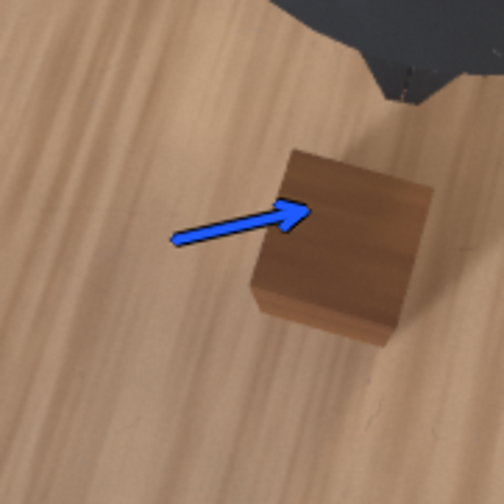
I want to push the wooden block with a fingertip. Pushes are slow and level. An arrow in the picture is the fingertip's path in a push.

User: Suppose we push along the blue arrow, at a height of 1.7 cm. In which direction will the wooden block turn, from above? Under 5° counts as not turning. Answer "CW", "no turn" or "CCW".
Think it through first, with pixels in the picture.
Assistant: The push goes from [176, 239] to [303, 210].
In the picture, it goes mostly right.
The center of mass is at [341, 254].
The push's line passes above the center of mass.
Pushing right, above the center of mass, turns it clockwise.
Answer: CW
